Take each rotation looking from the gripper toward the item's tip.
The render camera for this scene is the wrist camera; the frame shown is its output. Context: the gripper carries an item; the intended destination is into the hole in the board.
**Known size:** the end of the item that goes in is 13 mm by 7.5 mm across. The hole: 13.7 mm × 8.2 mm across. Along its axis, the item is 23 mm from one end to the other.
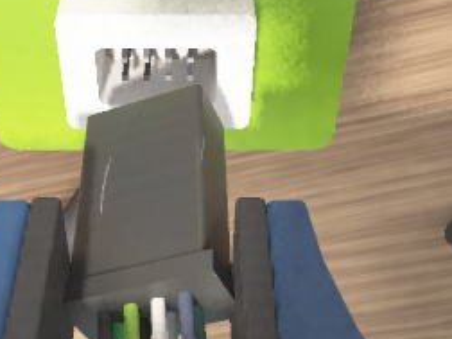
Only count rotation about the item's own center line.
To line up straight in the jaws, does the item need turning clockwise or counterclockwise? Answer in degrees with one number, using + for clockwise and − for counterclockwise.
22
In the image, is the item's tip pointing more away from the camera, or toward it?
Away
